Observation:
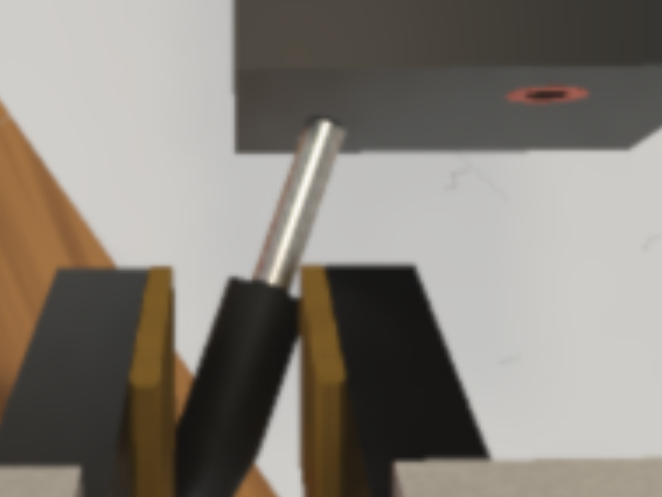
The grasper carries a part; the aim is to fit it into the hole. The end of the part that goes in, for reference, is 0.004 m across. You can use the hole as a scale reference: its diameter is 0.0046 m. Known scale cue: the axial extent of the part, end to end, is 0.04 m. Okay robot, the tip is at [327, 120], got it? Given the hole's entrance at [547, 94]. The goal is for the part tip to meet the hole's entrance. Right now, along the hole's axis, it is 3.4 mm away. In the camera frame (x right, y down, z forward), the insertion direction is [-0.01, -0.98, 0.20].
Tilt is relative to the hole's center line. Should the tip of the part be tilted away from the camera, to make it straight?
No

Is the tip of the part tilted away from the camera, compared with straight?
Yes

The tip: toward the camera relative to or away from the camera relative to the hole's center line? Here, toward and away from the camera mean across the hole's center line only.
toward

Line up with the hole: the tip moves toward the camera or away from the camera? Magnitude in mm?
7.7 mm away

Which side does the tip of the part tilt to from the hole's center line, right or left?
right

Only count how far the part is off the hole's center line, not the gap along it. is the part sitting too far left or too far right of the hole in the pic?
too far left

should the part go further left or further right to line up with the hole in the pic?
further right

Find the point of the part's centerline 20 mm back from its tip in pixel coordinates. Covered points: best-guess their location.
[262, 310]

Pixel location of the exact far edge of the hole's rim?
[545, 98]

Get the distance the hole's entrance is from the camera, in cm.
16.9 cm

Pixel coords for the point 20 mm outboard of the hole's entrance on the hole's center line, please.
[556, 288]

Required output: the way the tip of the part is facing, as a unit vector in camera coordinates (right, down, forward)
[0.32, -0.92, 0.23]

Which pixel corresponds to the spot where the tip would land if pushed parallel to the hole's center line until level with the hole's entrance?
[327, 87]
